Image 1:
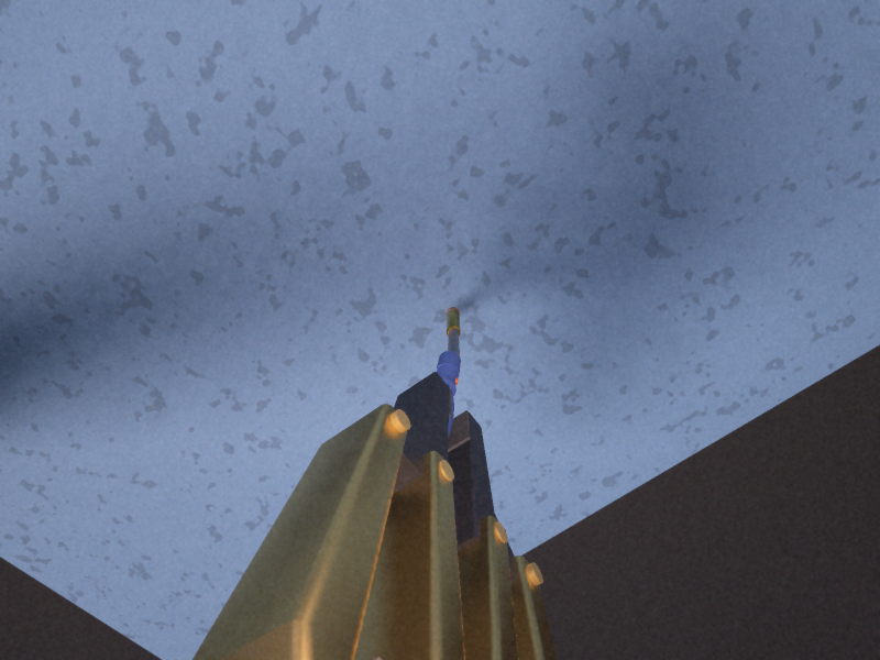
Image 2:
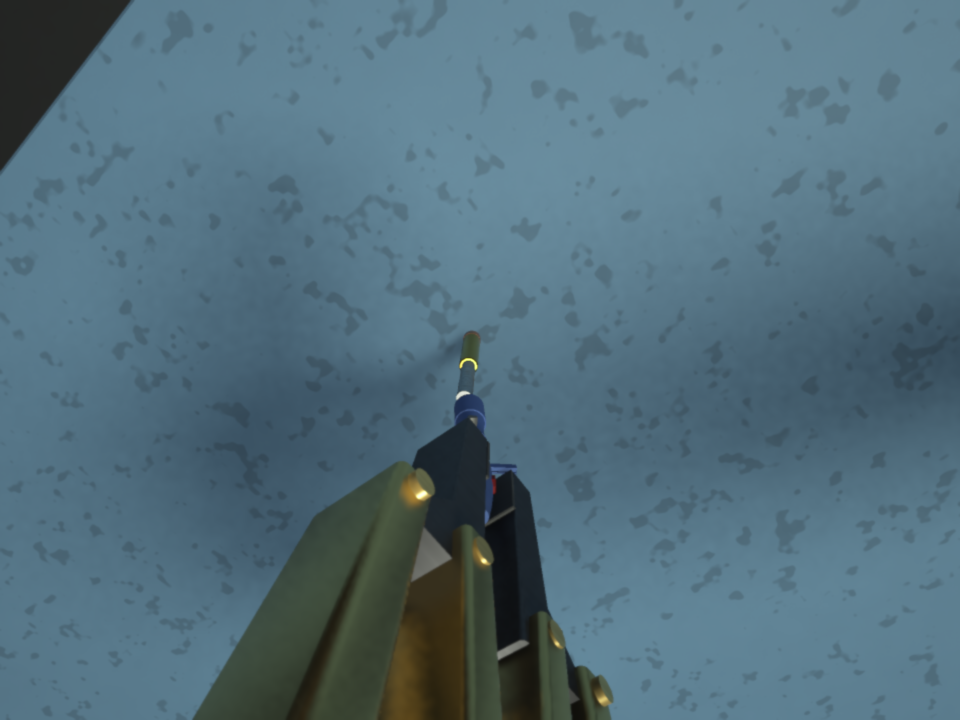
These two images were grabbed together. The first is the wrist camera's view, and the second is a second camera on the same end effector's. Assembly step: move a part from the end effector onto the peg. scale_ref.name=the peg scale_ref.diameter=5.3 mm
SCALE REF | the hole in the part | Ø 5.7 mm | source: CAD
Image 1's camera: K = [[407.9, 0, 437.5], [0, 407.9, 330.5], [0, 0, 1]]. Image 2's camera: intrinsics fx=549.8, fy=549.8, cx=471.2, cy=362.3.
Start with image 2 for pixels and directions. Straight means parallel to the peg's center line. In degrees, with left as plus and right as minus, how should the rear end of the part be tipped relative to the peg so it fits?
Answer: +4°
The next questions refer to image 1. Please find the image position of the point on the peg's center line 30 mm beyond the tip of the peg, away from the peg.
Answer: [454, 390]
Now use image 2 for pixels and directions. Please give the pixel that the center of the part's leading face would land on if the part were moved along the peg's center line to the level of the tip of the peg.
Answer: [469, 400]
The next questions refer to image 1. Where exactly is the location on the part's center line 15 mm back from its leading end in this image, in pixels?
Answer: [446, 377]
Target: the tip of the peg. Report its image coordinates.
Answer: [453, 356]
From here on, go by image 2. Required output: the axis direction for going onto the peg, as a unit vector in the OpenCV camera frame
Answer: [0.04, -0.35, 0.94]
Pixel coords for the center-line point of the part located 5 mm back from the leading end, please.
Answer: [469, 413]
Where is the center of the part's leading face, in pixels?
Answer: [469, 407]
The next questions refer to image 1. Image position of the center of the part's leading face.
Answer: [449, 360]
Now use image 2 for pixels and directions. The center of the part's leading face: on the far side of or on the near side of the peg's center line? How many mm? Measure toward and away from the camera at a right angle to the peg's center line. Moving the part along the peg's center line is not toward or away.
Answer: Far side, 0.3 mm
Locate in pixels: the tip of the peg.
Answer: [464, 398]
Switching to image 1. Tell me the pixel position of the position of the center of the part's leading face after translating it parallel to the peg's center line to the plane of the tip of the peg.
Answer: [449, 355]
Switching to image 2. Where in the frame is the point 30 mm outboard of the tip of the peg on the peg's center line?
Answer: [458, 444]
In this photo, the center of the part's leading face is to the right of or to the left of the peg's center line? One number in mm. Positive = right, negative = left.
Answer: 1.8
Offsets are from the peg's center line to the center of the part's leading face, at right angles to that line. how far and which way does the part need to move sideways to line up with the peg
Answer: 1.8 mm left
